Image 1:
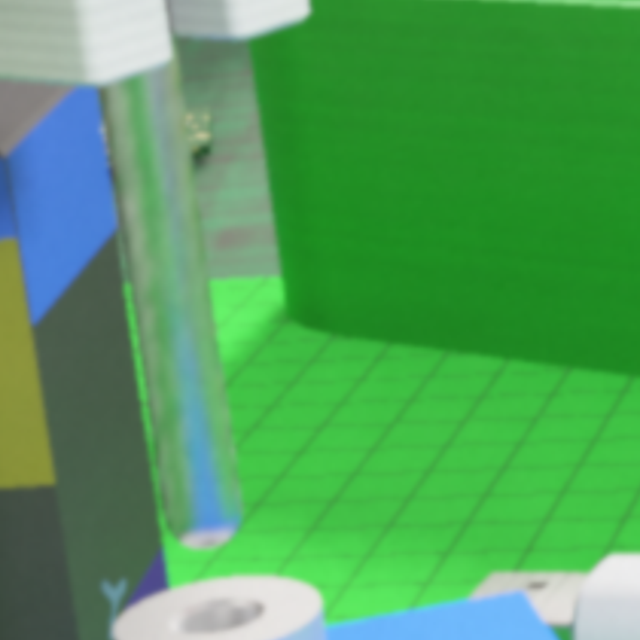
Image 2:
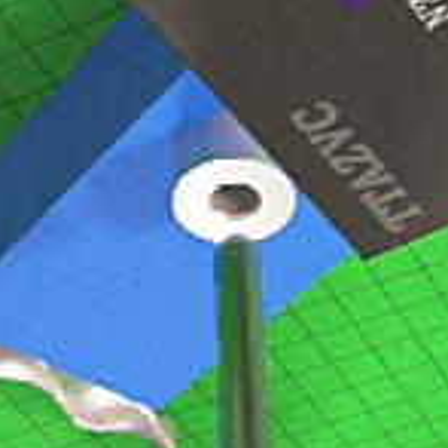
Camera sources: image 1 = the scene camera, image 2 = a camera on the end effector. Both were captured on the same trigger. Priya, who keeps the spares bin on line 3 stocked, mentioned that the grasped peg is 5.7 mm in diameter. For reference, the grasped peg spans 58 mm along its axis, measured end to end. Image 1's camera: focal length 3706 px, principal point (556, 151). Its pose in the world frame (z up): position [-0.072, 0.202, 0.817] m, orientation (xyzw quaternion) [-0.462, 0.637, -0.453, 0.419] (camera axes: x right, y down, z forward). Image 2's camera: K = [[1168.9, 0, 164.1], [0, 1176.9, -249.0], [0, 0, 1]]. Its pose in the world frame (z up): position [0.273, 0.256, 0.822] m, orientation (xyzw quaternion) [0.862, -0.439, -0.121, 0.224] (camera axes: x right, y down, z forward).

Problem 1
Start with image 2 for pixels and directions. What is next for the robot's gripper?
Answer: It's lined up and straight, so push it straight in.
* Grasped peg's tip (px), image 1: (207, 545)
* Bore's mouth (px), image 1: (217, 615)
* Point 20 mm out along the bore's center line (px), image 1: (178, 351)
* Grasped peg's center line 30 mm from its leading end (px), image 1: (148, 143)
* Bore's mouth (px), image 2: (234, 201)
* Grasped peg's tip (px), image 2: (236, 238)
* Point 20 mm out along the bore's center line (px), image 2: (241, 354)
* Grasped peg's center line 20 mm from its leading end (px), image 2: (244, 402)
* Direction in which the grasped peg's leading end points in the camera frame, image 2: [0.01, -0.49, 0.87]
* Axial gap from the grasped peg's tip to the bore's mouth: 5 mm
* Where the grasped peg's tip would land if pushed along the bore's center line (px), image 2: (234, 201)
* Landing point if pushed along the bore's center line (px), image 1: (217, 615)
